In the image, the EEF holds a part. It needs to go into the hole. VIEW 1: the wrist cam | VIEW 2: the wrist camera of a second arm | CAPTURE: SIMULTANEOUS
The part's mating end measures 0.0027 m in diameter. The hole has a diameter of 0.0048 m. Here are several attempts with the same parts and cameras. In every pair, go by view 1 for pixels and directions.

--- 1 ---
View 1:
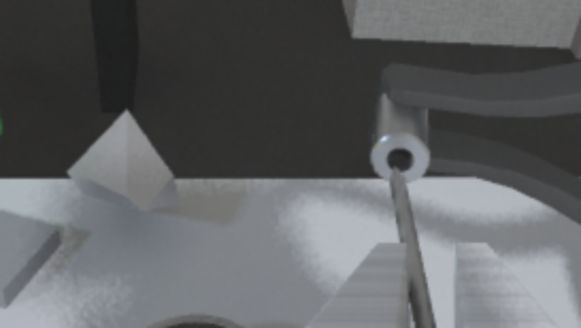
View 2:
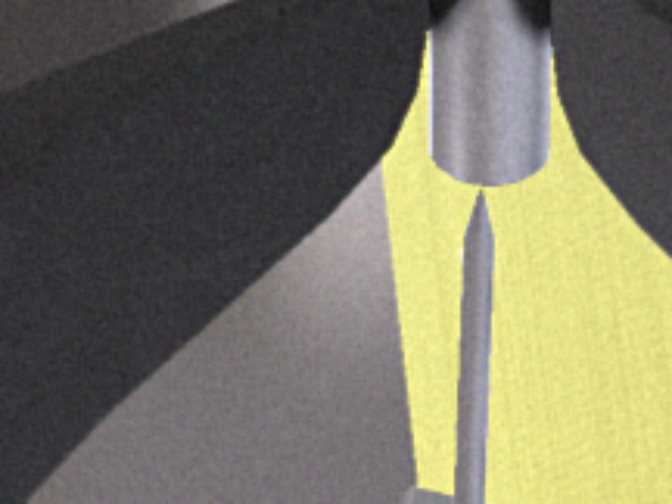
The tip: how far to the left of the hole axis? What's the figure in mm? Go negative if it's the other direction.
0.9
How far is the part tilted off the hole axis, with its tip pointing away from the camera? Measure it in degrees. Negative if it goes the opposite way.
0

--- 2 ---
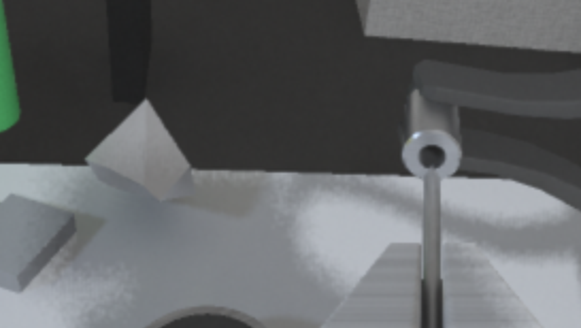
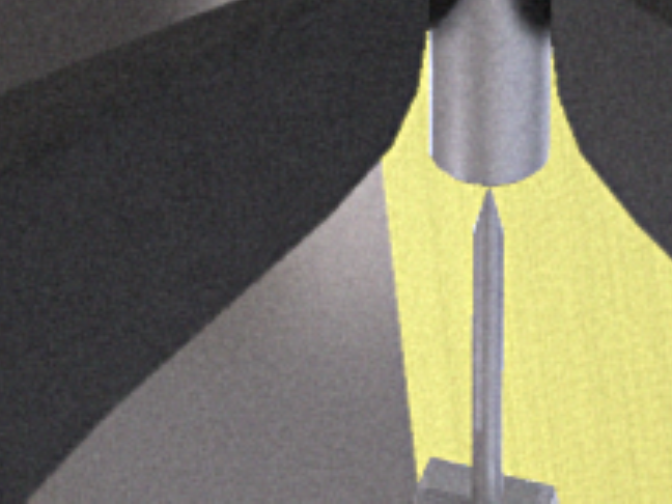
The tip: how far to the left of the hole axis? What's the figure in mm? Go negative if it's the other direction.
0.0
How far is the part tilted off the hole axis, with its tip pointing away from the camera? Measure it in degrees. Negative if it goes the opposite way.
0

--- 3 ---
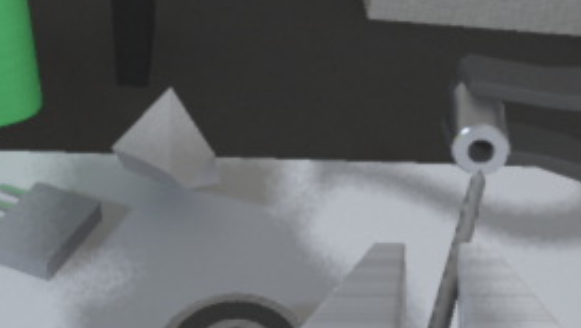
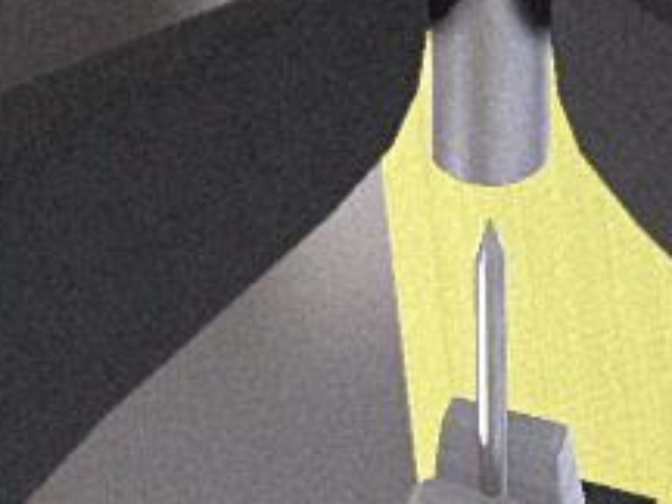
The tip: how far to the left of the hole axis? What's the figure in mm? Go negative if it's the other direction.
0.3
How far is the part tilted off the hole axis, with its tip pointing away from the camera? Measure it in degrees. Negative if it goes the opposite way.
3

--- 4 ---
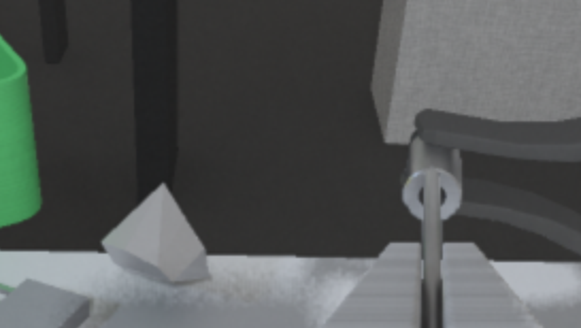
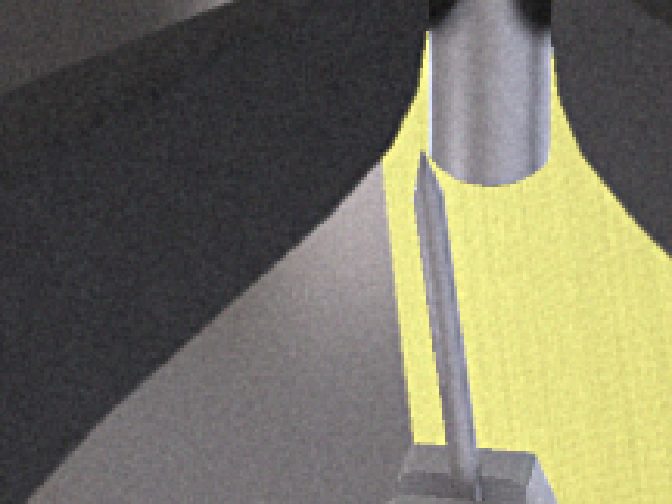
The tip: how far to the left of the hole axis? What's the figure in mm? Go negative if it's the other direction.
0.3
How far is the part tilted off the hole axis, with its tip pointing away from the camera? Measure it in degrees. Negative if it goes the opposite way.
-8
